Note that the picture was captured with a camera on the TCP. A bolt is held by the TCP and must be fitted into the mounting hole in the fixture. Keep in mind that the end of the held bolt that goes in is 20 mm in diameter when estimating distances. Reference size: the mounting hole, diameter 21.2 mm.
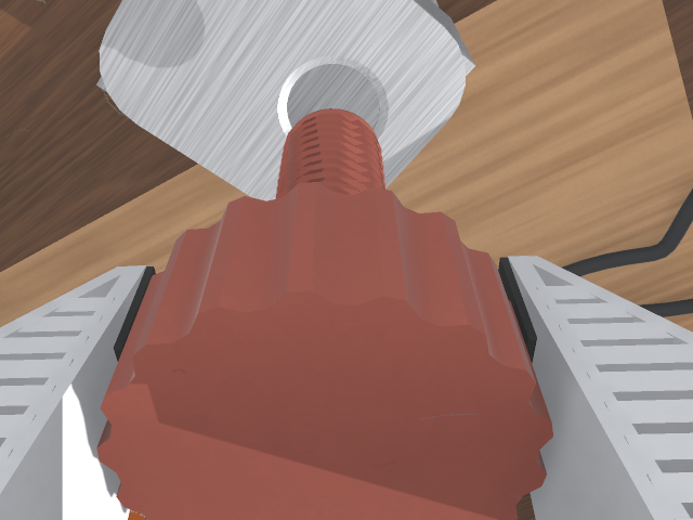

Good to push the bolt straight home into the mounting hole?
Yes. It's lined up and straight, so guide it straight in.
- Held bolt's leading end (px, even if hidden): [332, 152]
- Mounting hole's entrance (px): [333, 111]
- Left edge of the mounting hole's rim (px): [286, 110]
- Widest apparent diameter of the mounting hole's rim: 93 px
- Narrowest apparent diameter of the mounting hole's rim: 88 px
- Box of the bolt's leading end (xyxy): [287, 110, 377, 191]
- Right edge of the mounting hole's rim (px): [379, 112]
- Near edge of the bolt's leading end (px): [333, 110]
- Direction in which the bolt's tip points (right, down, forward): [0.00, -0.59, 0.81]
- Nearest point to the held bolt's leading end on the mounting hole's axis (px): [332, 150]
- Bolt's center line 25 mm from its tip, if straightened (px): [331, 217]
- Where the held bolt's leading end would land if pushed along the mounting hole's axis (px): [333, 112]
